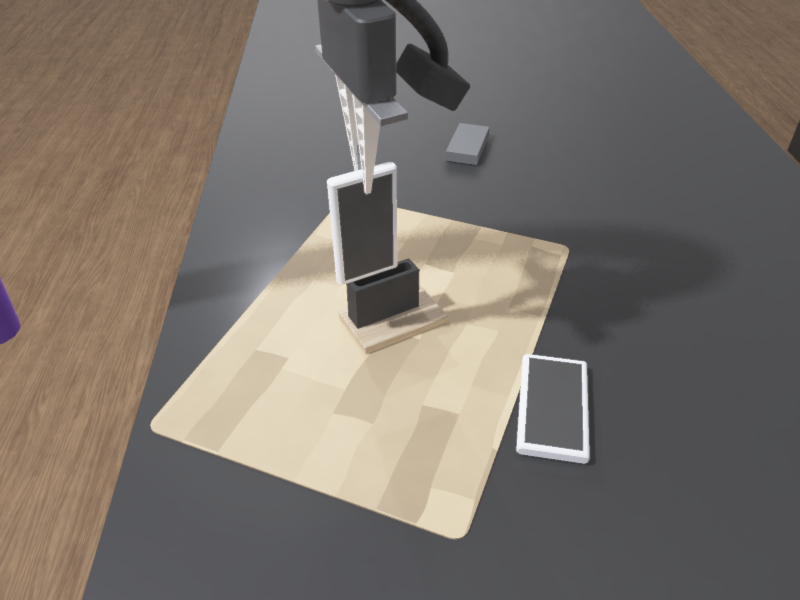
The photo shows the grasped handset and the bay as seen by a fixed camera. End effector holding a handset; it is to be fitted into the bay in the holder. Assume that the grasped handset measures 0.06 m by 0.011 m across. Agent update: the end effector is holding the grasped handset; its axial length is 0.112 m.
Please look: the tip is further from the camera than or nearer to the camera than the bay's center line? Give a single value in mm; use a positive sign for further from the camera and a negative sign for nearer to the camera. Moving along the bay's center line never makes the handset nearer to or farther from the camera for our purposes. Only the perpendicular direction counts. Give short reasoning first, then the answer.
Tip at (367, 273), bay at (383, 274)
Gap along the axis ≈ 21.1 mm
Pushed straight in, it lands at (368, 290)
Its miss has a component of 16.3 px nearer to the camera
Scale that way ≈ 0.66 px/mm
Offset = 16.3 / 0.66 = 24.7 mm
=> -24.7
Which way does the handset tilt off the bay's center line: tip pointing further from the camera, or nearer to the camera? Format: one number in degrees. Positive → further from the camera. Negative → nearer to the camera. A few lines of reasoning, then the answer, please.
Tip at (367, 273)
50 mm back along its center line: (365, 231)
If it were straight, that would be at (365, 228)
The difference has a component of 2.6 px nearer to the camera
At about 0.65 px/mm, that's 2.6 / 0.65 = 4.0 mm
Its top leans asin(4.0 / 50) = 5° that way, so its tip points further from the camera
=> 5
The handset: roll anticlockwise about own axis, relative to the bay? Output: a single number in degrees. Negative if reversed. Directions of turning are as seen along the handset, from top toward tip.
-3
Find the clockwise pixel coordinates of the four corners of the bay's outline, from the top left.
(351, 280), (407, 261), (413, 268), (357, 287)
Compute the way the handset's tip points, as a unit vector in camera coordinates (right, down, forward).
[0.01, 0.71, 0.71]
